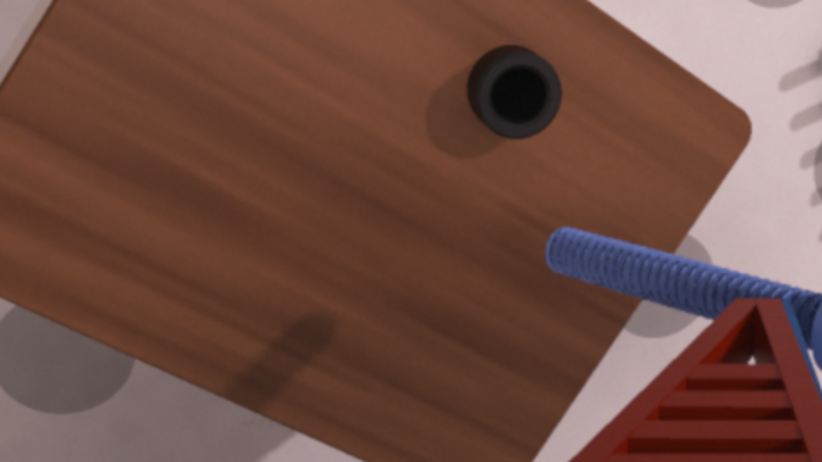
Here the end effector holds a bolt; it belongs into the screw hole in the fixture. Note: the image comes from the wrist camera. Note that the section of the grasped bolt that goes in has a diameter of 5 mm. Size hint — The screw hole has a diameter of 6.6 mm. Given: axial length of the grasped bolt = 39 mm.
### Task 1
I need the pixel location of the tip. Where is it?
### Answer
[561, 249]

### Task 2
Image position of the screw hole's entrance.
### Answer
[520, 96]

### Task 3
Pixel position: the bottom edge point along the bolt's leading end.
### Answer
[562, 271]

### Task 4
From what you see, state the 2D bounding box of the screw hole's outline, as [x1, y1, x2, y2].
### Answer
[492, 68, 547, 124]

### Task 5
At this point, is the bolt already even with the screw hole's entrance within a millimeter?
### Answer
no

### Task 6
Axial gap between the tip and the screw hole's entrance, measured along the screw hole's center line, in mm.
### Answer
16.8 mm

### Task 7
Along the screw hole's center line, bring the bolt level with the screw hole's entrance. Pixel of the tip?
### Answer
[519, 201]

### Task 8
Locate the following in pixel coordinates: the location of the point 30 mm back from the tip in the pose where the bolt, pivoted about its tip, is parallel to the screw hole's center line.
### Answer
[669, 373]

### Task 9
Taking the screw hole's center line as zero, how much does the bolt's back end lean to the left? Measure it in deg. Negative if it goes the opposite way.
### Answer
-24

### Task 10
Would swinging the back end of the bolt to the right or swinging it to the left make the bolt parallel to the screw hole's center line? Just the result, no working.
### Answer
left

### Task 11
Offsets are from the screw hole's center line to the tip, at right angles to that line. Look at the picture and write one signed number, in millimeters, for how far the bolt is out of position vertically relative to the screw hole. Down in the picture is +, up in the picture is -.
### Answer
+12.6 mm

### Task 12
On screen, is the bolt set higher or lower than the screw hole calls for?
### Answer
lower

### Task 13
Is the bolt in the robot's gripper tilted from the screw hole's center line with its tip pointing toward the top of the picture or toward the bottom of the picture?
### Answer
down

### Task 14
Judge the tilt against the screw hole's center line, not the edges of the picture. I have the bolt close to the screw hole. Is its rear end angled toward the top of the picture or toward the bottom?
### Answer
Top

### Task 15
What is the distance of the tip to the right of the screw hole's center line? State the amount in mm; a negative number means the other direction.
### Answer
-0.2
